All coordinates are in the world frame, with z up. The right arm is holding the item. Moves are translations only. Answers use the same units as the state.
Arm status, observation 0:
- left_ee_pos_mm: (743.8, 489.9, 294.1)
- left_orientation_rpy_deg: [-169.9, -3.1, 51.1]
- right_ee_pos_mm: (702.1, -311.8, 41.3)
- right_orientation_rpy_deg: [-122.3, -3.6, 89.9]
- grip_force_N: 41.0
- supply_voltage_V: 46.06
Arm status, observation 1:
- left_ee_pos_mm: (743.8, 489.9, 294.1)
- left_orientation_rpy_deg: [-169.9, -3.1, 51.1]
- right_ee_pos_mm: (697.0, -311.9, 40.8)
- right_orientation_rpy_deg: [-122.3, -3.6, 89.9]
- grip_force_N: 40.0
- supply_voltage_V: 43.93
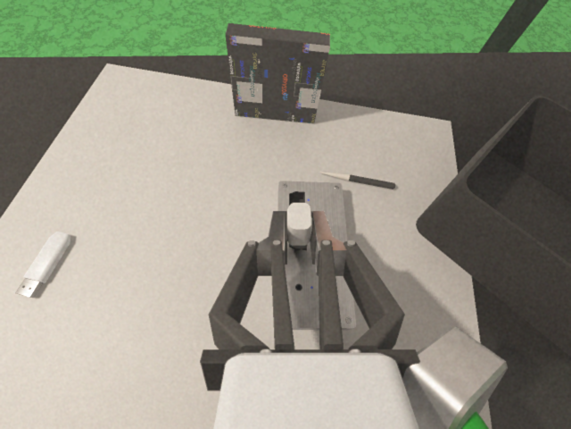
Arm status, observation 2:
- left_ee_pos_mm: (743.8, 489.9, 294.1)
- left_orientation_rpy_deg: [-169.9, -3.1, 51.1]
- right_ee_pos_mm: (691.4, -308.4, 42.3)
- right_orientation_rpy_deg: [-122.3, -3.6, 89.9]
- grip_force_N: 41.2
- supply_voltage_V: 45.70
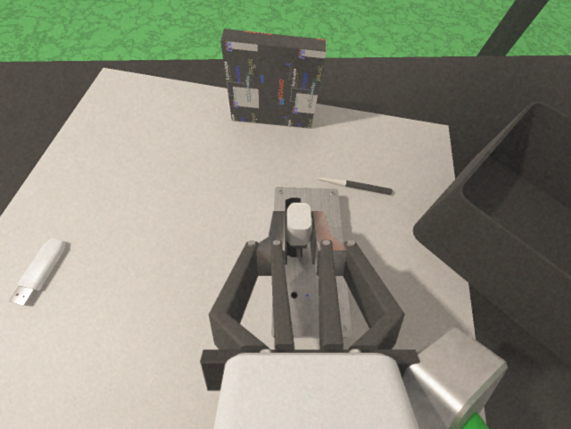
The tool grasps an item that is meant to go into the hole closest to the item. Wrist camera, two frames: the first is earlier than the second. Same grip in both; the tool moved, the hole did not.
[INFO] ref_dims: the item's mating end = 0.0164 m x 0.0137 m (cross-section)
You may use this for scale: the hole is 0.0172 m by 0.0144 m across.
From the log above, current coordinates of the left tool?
(743.8, 489.9, 294.1)

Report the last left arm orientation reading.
[-169.9, -3.1, 51.1]

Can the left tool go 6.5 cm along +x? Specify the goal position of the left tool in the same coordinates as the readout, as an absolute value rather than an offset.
(808.8, 489.9, 294.1)

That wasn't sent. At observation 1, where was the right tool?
(697.0, -311.9, 40.8)
